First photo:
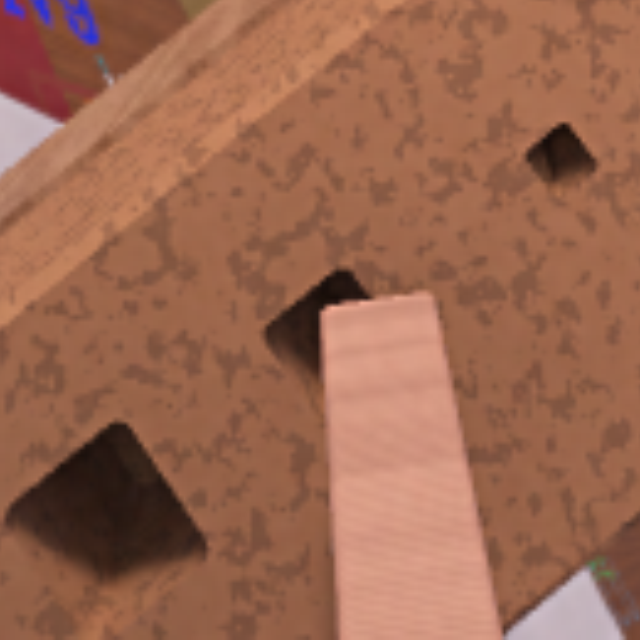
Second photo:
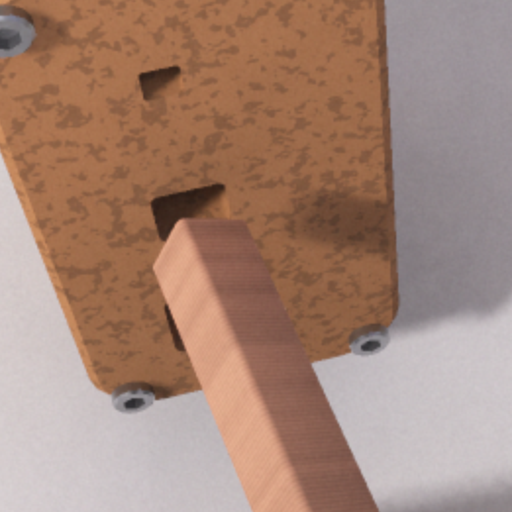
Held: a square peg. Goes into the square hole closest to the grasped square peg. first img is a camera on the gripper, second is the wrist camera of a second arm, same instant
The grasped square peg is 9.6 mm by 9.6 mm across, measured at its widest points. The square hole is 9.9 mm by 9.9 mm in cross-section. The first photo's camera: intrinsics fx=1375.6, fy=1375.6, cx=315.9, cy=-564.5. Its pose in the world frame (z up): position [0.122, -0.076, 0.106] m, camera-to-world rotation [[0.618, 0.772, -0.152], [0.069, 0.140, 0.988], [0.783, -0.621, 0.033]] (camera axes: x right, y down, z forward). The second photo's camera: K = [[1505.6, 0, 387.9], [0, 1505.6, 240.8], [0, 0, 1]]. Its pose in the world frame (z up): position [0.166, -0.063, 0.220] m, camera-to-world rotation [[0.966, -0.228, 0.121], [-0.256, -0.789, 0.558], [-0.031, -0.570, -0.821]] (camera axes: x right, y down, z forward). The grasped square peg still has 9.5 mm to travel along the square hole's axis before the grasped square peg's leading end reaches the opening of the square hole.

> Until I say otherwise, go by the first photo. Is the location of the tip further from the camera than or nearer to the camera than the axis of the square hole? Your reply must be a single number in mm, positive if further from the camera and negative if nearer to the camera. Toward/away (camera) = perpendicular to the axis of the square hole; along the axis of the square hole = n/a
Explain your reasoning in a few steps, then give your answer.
The first photo: tip at x=384, y=358, square hole at x=335, y=345
The second photo: tip at x=199, y=245, square hole at x=192, y=213
Let g be the gap along the axis, d the offset away from the first photo's camera, and s the offset to the right in the first photo
s ≈ 4.2 mm
In the first photo it looks 0.3 mm out along the axis: 0.43 g + 0.9 d - 0.03 s = 0.3
In the second photo it looks 4.1 mm out along the axis: 0.8 g + 0.41 d - 0.44 s = 4.1
Solving: g = 9.5 mm, d = -4.1 mm
=> -4.1
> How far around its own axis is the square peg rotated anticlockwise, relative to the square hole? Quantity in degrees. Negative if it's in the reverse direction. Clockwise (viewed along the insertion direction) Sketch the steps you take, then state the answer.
Across its tip, its midline runs from x=325, y=367 to x=442, y=349
Matched to the square hole, that would run from x=338, y=396 to x=429, y=320
So it's rolled about 31° clockwise
=> -31
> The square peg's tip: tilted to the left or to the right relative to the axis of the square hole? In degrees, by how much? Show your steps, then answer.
Tip at x=384, y=358
20 mm back along its center line: x=408, y=545
If it were straight, that would be at x=378, y=512
The difference has a component of 32.3 px to the right
At about 14.89 px/mm, that's 32.3 / 14.89 = 2.2 mm
Its tail end leans asin(2.2 / 20) = 6° that way, so its tip points to the left
=> left, 6 deg
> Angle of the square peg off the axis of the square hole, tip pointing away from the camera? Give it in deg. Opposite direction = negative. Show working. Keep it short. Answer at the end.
Tip at x=384, y=358
20 mm back along its center line: x=408, y=545
If it were straight, that would be at x=378, y=512
The difference has a component of 30.6 px further from the camera
At about 16.21 px/mm, that's 30.6 / 16.21 = 1.9 mm
Its tail end leans asin(1.9 / 20) = 5° that way, so its tip points nearer to the camera
=> -5
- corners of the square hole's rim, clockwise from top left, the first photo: x=257, y=332, x=344, y=261, x=413, y=358, x=326, y=430
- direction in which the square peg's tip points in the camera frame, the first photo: [-0.03, 0.04, 1.00]
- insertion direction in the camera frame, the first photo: [0.07, 0.14, 0.99]
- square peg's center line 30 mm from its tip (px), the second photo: x=285, y=442
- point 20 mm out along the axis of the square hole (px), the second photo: x=222, y=339
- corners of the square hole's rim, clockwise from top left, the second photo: x=148, y=199, x=225, y=181, x=233, y=226, x=160, y=243
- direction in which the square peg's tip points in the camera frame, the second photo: [-0.39, -0.74, 0.55]
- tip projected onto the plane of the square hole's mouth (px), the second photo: x=185, y=186
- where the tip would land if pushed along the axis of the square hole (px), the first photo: x=386, y=302
